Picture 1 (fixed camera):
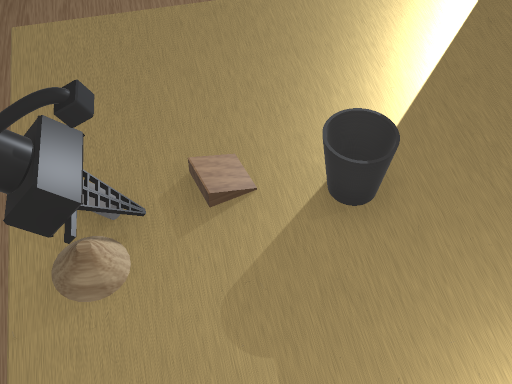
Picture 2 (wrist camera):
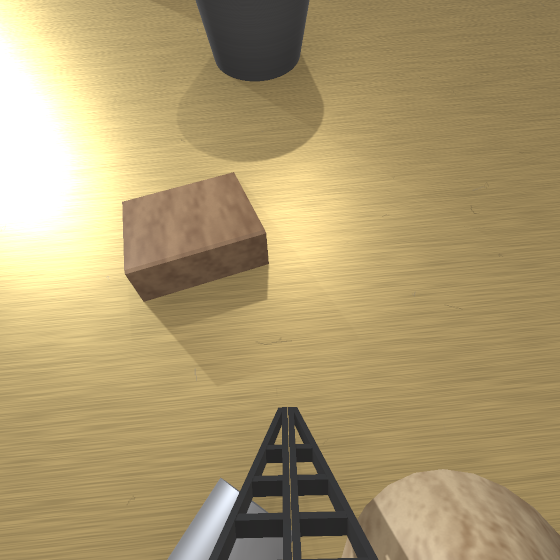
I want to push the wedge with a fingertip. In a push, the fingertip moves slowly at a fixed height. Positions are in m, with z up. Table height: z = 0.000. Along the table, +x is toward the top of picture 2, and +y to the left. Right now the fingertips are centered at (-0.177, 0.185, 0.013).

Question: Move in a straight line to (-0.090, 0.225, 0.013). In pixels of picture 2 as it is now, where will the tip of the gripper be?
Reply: (197, 214)

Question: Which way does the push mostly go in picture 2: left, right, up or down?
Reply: up

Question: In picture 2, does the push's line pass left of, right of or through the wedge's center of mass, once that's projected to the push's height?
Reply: Right of it

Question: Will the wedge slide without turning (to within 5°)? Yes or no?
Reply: No
